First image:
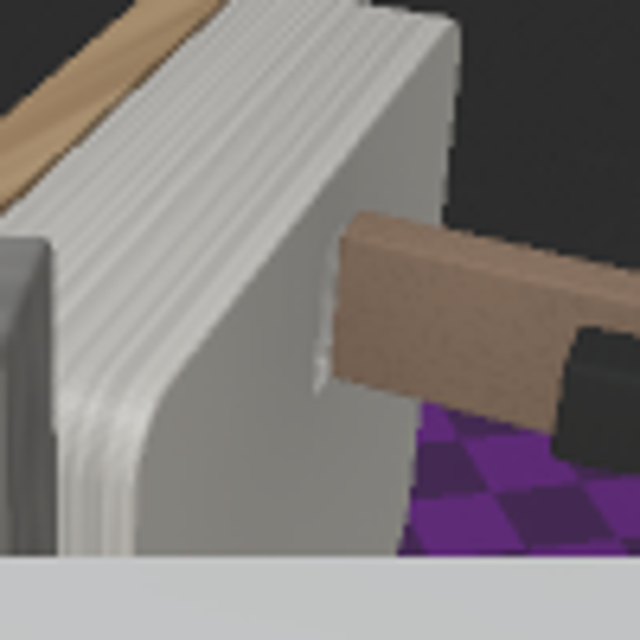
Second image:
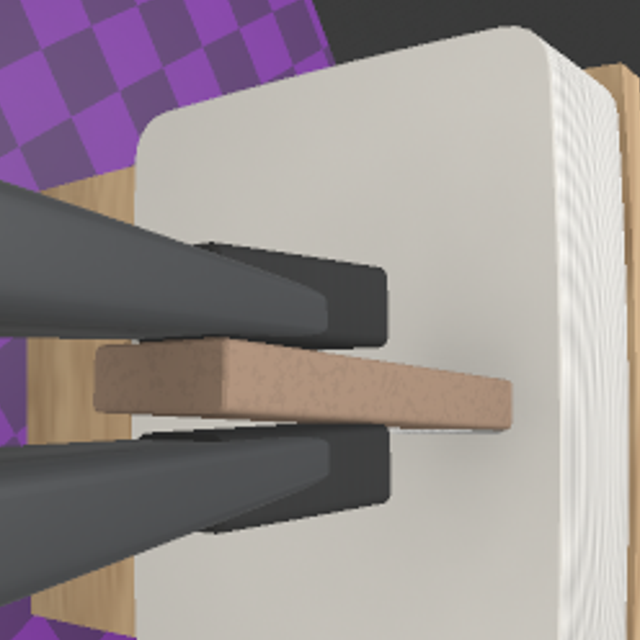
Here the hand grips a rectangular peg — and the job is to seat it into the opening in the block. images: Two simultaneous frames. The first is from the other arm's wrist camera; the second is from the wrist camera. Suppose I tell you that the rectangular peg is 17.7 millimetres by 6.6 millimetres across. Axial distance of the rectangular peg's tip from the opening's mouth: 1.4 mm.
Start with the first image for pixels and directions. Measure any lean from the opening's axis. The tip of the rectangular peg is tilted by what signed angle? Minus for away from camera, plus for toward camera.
-2°
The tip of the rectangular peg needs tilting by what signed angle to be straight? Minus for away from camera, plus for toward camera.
+2°
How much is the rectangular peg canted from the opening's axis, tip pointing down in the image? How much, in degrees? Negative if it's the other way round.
-1
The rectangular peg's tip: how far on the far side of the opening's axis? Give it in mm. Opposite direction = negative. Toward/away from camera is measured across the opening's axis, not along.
-1
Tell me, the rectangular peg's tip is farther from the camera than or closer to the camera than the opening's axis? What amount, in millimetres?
Closer, 1 mm
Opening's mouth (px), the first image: [330, 308]
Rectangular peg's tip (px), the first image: [344, 293]
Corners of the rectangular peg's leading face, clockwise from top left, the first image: [362, 206], [348, 351], [327, 379], [340, 232]
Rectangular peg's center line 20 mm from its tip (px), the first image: [528, 338]
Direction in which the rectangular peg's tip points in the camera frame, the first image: [-0.91, -0.24, 0.33]
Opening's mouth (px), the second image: [444, 406]
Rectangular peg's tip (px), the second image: [454, 405]
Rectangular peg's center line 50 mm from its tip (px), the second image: [190, 380]
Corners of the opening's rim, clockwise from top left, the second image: [387, 381], [505, 377], [505, 434], [387, 434]
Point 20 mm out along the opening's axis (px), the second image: [361, 405]
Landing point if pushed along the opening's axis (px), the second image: [459, 405]
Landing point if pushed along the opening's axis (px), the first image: [331, 290]
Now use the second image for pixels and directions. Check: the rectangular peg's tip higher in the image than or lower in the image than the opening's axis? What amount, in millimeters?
0 mm
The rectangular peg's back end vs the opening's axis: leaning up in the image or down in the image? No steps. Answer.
Up
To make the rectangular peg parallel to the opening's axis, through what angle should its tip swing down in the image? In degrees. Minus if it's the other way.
-2
